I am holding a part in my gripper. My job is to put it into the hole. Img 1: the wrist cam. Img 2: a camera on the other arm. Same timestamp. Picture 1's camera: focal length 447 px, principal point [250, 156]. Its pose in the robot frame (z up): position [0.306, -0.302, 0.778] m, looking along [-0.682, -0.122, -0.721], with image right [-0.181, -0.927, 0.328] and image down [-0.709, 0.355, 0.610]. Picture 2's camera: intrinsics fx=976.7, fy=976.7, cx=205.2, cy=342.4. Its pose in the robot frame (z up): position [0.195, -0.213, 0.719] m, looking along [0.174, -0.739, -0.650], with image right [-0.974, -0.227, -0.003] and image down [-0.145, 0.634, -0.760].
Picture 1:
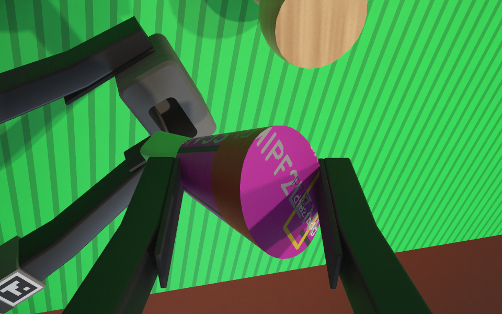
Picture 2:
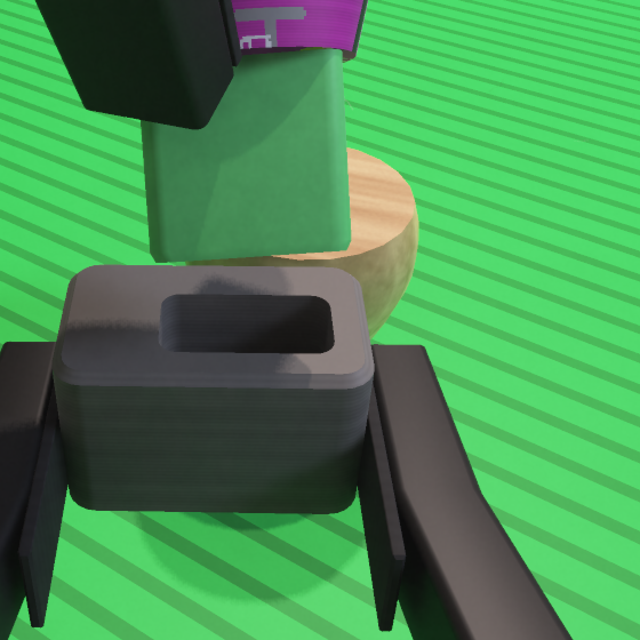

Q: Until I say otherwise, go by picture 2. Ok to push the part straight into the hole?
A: Not yet. Swing the part's rear end 6° right and 35° closer to the camera, pivoting on its tip. Shift the part 7.6 mm farther from the camera. Then slide it straight in.
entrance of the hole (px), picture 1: [173, 122]
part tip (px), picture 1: [163, 159]
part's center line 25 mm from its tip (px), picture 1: [214, 174]
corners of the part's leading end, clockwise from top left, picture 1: [157, 129], [186, 166], [168, 187], [138, 150]
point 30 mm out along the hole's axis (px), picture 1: [193, 177]
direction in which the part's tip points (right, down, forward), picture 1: [-0.73, -0.17, 0.66]
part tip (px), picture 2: [251, 256]
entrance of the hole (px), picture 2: [246, 322]
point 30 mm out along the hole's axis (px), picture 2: [253, 82]
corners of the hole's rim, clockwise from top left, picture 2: [162, 293], [329, 295], [336, 354], [156, 351]
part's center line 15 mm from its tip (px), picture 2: [241, 104]
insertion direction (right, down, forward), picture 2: [0.00, 0.76, 0.65]
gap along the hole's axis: 14.9 mm
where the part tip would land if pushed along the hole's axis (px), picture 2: [247, 366]
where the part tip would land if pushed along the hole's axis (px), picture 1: [155, 133]
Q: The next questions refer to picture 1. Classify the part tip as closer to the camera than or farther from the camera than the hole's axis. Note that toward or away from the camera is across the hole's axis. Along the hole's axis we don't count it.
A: farther
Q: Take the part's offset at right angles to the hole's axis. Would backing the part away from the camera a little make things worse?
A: Yes
